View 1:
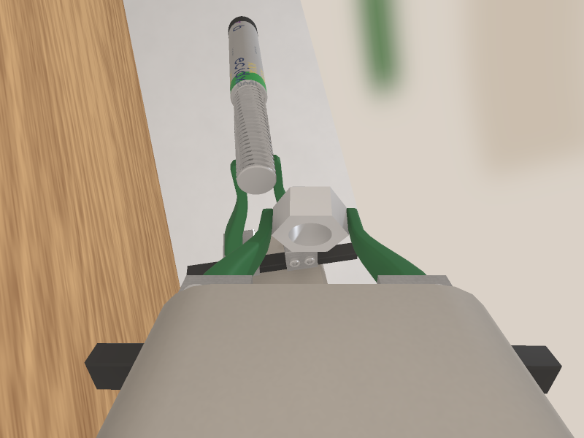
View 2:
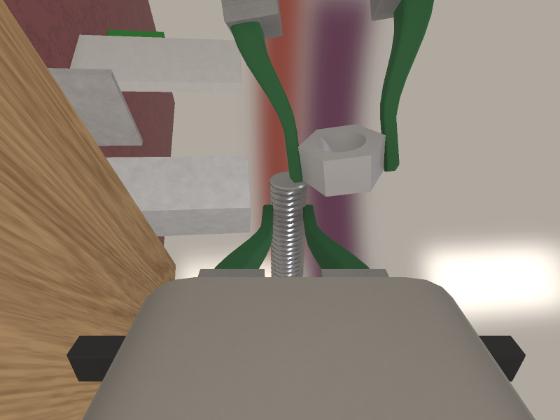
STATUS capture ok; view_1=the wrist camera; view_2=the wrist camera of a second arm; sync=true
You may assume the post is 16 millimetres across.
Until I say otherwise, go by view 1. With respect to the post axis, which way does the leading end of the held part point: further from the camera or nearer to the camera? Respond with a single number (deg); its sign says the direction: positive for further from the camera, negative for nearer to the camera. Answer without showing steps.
-4
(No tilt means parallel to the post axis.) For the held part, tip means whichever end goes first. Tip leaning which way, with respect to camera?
Toward the camera.
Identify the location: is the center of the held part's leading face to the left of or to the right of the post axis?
right
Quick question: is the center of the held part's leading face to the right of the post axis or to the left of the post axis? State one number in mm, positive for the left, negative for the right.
-19
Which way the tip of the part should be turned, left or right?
It should be turned to the left.
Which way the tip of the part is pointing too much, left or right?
It points too much to the right.
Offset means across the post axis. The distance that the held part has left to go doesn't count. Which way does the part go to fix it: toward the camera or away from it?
Toward the camera, 12 mm.
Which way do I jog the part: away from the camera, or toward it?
toward
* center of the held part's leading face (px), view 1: (309, 206)
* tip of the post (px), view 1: (256, 181)
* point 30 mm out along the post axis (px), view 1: (262, 244)
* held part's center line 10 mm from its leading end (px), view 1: (309, 227)
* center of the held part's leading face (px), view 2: (342, 175)
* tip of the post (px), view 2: (288, 179)
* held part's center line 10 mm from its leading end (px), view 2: (341, 150)
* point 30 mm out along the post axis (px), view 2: (289, 103)
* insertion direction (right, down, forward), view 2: [0.00, 0.85, 0.52]
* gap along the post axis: 7 mm
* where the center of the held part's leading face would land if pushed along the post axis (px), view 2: (340, 192)
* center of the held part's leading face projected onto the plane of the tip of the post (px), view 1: (306, 194)
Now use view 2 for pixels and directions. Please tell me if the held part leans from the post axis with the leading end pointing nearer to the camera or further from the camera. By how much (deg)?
5 degrees further
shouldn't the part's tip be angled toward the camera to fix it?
yes
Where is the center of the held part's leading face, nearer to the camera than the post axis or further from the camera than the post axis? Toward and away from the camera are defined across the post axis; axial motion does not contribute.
nearer
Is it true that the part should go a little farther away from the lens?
Yes
